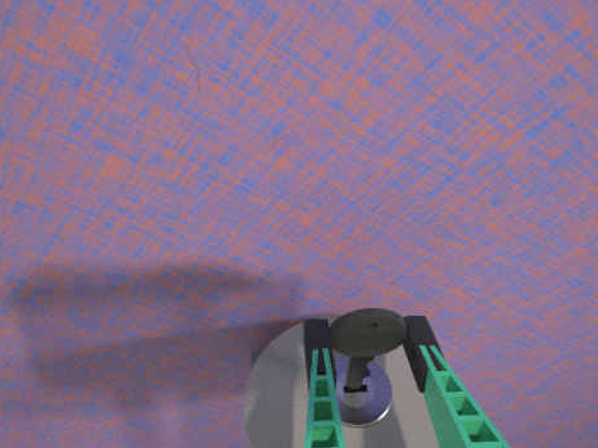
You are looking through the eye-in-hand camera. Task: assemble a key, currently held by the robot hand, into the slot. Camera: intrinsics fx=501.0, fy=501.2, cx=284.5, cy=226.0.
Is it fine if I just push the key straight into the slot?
Yes. It's lined up and straight, so slide it straight in.
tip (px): (355, 385)
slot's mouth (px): (355, 388)
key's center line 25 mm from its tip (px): (363, 353)
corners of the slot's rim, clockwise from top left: (343, 385), (366, 384), (367, 391), (343, 393)
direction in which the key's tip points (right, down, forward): [0.00, 0.68, 0.73]
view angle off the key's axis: 26.3 degrees
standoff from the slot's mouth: 0.29 cm
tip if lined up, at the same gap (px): (355, 385)
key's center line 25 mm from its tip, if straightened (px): (360, 354)
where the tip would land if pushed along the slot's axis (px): (355, 388)
